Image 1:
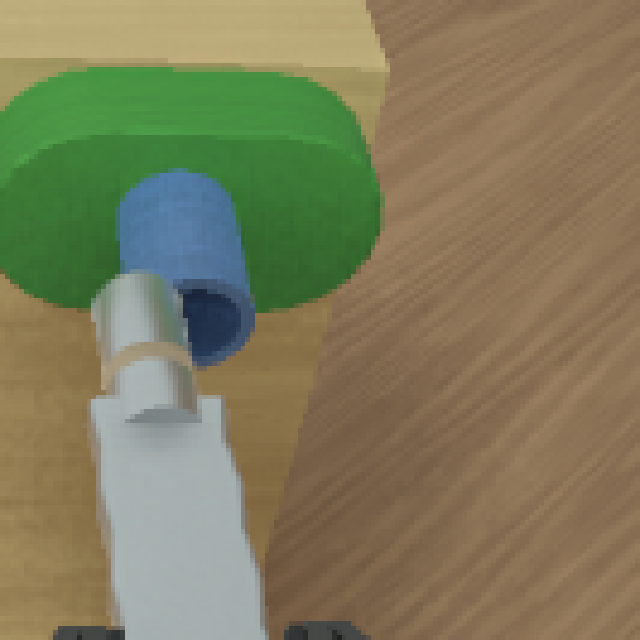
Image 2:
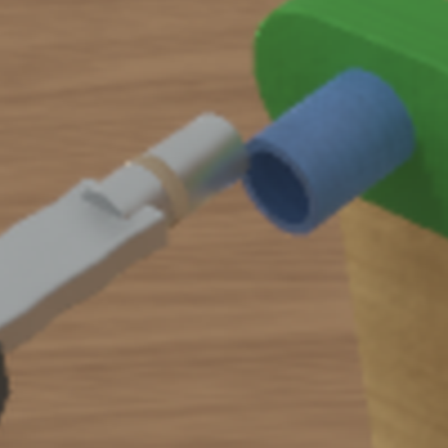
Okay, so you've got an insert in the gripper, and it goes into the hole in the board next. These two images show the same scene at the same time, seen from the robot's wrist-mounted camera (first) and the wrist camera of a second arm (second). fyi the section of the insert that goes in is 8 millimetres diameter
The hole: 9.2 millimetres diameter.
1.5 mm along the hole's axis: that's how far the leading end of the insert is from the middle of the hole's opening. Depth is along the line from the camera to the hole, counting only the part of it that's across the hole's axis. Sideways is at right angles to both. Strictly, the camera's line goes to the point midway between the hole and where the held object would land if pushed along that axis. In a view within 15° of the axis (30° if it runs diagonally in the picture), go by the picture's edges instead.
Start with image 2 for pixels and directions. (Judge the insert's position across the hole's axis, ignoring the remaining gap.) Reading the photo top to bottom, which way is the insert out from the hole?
Toward the top

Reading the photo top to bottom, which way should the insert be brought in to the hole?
Toward the bottom

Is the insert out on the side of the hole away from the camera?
Yes

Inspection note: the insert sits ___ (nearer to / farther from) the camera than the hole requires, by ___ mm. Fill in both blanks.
Farther from, 1.6 mm
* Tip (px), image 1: (136, 304)
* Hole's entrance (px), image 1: (193, 325)
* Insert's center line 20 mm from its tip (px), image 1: (164, 462)
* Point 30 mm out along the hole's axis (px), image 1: (232, 581)
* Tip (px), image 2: (222, 146)
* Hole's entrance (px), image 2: (277, 187)
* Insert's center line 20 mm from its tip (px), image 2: (87, 237)
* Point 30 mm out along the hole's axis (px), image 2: (71, 339)
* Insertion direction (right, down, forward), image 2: [0.64, -0.49, 0.59]
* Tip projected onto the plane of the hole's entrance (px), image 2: (232, 139)
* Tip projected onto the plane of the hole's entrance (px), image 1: (135, 293)

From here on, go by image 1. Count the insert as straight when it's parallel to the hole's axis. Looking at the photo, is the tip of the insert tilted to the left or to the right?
To the left.

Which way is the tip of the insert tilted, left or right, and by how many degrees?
Left, 2 degrees
